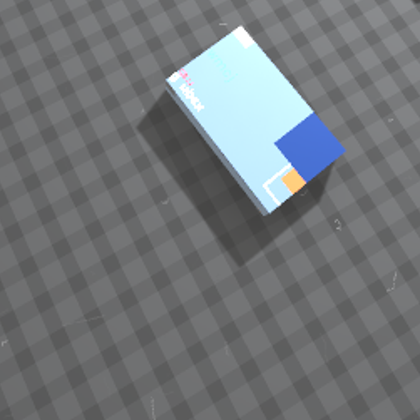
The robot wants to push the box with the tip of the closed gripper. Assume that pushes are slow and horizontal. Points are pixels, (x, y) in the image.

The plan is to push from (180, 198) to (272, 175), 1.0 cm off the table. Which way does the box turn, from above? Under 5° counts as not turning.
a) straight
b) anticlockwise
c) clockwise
b

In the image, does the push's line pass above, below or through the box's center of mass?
Below it

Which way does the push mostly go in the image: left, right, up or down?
right
